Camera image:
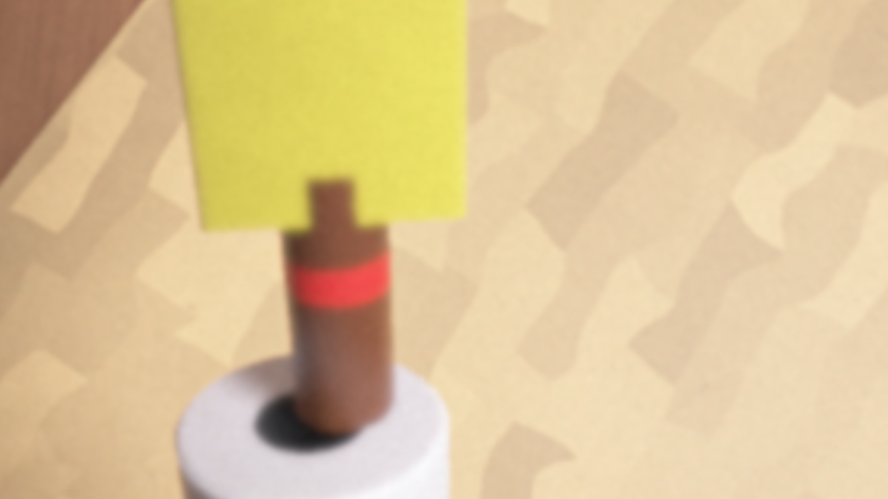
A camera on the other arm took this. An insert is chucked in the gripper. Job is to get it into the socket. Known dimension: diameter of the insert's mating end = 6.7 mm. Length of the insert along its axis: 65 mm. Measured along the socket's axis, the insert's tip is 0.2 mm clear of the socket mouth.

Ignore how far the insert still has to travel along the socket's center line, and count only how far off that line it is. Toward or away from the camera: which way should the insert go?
Toward the camera
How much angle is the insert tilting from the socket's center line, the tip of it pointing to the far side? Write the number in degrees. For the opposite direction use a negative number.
0
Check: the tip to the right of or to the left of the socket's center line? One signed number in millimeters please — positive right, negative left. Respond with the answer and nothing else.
+2
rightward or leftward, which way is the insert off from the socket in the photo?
rightward
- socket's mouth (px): (310, 420)
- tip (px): (346, 404)
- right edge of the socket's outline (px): (368, 415)
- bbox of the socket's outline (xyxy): [252, 387, 368, 455]
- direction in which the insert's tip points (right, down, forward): [0.05, 0.84, 0.53]
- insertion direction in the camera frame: [0.05, 0.84, 0.53]
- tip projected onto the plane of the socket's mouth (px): (346, 405)
